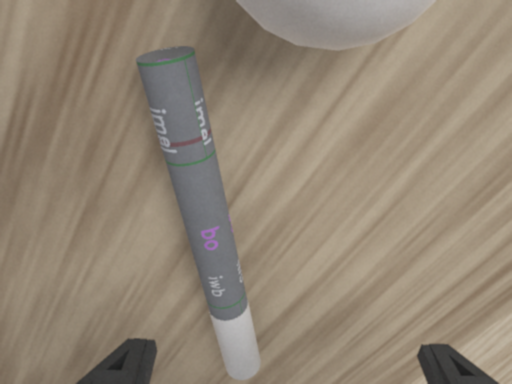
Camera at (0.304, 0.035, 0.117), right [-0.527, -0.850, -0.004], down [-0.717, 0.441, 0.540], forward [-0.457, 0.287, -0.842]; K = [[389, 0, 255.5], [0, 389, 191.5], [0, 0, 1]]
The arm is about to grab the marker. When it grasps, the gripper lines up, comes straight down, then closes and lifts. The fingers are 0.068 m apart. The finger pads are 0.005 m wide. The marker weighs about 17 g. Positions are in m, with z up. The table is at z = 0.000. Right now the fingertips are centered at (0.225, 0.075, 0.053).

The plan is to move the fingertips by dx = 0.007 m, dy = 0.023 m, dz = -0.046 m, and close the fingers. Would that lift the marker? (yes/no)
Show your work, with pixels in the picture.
Open fingertips: (122, 245) and (307, 249)
Their height above the table: 0.008 m
Way in: clear.
The fingers overlap it by 0.009 m from their tips.
Width at the pads: 0.016 m
Once gripped, the pads press on it about 10° from head-on.
Weight: about 17 g
Center of mass: (214, 249), 0.001 m horizontally from the middle of where it's gripped
The pads can hold that.
Answer: yes
